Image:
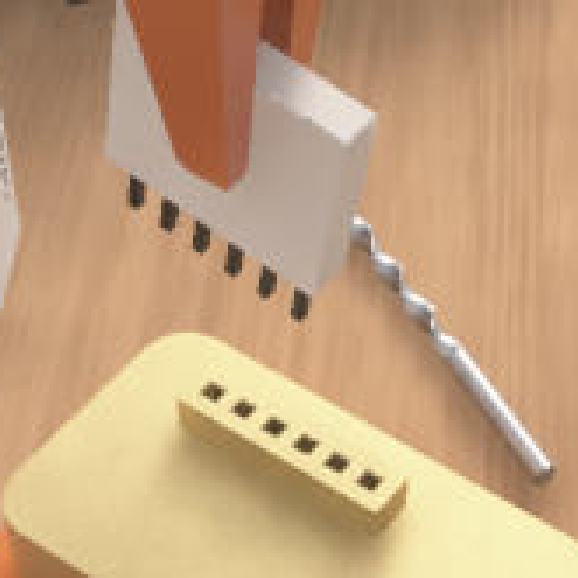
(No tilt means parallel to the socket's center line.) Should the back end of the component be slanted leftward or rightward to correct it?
It should be slanted leftward.
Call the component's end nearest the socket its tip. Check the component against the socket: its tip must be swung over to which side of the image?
Right
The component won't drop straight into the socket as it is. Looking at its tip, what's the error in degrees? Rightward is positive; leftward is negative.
-8°
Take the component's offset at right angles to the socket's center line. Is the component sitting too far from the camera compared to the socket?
Yes
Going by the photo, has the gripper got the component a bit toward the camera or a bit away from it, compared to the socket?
A bit away from the camera, 7 mm.
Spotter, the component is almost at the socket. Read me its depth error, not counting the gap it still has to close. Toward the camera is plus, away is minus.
-7 mm
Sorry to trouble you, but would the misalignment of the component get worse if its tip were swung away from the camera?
Yes
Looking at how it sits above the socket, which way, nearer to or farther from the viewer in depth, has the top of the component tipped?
Toward the viewer
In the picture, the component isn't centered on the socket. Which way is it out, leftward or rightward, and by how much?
Leftward, 8 mm
